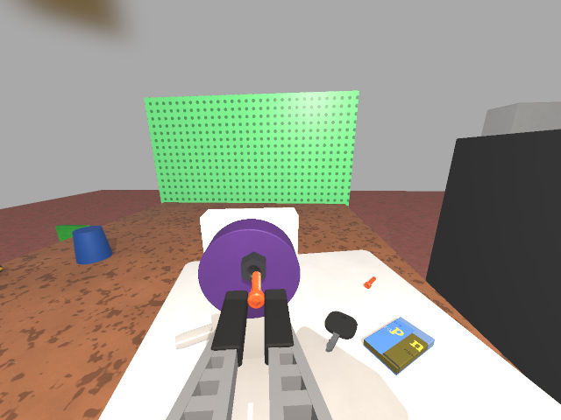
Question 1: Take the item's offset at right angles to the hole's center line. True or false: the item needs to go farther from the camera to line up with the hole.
False

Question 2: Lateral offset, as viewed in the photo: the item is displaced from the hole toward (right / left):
Right
